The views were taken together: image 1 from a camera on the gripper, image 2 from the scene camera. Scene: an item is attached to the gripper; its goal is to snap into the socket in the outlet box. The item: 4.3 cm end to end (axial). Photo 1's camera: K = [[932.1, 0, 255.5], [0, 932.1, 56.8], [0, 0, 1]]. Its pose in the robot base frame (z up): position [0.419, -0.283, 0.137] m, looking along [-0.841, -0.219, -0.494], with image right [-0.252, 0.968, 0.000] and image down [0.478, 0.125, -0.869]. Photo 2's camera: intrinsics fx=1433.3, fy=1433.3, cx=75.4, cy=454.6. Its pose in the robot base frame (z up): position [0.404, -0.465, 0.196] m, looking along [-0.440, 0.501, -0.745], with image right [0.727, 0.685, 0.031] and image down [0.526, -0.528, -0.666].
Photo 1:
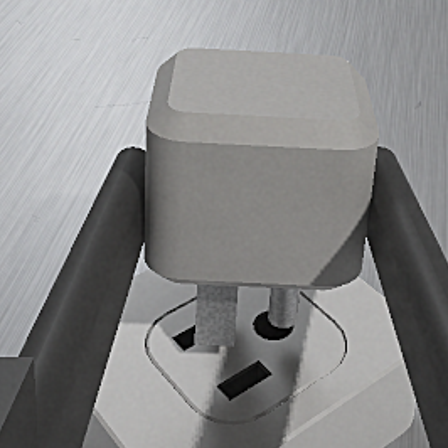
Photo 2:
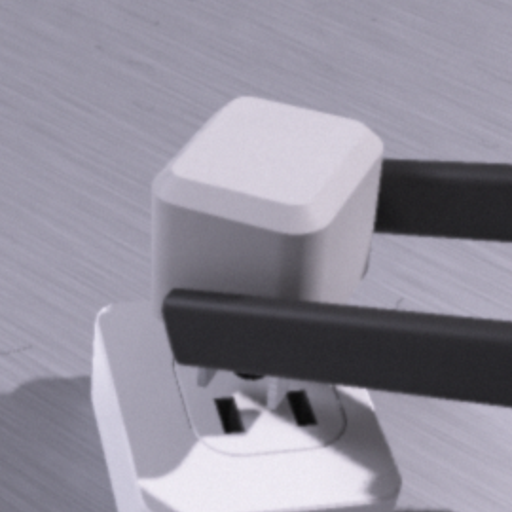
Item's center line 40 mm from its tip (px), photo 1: (262, 102)
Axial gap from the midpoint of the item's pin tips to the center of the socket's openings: 3.9 mm
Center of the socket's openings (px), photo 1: (245, 341)
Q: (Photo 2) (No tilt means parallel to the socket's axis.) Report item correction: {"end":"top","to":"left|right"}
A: {"end":"top","to":"right"}
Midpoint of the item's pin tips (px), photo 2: (255, 371)
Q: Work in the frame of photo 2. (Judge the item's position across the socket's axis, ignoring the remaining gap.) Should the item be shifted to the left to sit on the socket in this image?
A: No
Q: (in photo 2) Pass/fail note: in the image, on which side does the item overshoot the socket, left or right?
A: Left
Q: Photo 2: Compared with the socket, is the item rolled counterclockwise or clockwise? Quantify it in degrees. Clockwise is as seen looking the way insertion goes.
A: Clockwise, 38 degrees
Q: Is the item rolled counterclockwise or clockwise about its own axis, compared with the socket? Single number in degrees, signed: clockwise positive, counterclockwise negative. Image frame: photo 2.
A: 38
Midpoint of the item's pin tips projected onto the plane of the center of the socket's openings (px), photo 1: (247, 336)
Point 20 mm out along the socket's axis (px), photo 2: (273, 304)
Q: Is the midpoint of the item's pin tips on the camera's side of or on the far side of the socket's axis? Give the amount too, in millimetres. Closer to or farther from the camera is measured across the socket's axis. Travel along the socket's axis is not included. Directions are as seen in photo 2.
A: Far side, 0.5 mm
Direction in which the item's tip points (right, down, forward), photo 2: [0.03, 0.74, 0.67]
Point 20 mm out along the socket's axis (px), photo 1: (245, 248)
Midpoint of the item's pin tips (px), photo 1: (246, 319)
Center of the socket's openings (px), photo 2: (258, 390)
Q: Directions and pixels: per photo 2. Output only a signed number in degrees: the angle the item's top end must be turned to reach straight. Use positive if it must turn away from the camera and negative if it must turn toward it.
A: -5
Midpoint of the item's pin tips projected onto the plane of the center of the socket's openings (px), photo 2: (252, 387)
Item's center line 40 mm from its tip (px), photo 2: (268, 167)
